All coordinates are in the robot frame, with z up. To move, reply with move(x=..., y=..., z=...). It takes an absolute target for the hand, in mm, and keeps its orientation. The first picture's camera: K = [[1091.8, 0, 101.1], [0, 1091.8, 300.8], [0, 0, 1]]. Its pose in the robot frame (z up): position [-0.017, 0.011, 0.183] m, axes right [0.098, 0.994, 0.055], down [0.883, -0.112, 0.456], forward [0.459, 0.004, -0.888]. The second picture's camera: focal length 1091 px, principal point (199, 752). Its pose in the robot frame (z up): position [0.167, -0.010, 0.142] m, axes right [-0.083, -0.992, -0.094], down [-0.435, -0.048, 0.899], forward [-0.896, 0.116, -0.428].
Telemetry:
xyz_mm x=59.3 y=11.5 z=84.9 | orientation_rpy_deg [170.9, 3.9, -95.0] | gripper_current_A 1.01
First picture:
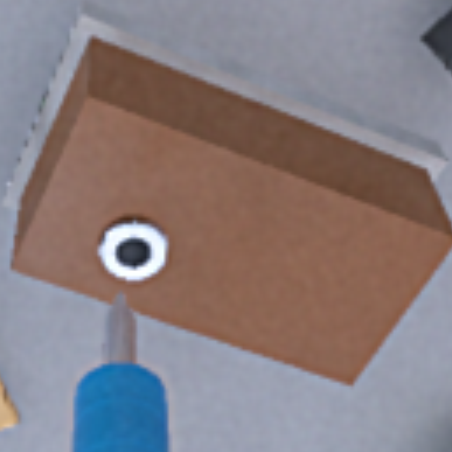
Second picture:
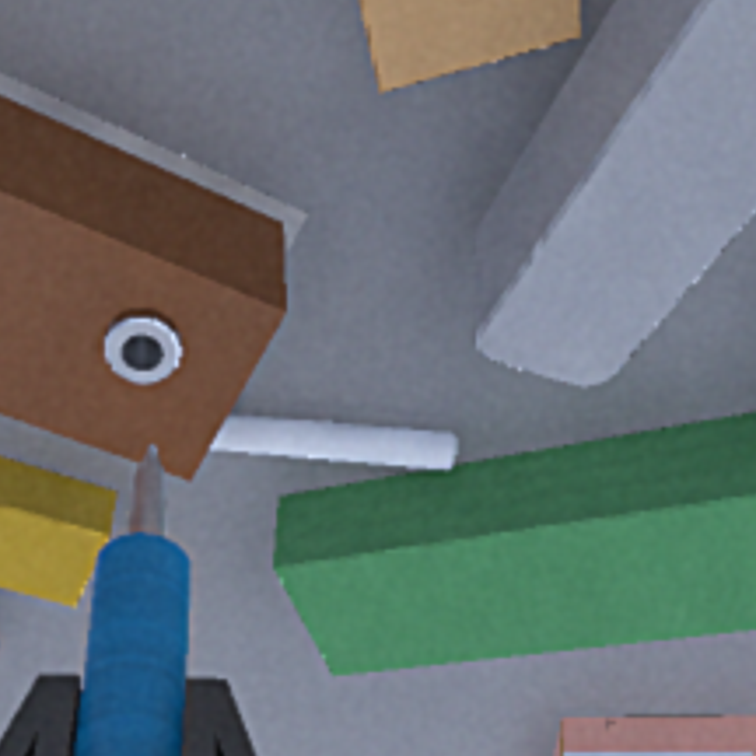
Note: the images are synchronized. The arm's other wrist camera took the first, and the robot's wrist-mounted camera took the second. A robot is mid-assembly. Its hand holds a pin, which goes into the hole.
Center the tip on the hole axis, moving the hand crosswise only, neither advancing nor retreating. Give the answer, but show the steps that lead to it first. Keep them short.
Now at x=59.3 y=11.5 z=84.9
Move by x=3.4 y=1.9 z=-0.4
x: 59.3 + 3.4 = 62.7
y: 11.5 + 1.9 = 13.4
z: 84.9 - 0.4 = 84.5
So: move(x=62.7, y=13.4, z=84.5)

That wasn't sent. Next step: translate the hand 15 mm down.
move(x=59.3, y=11.5, z=69.9)
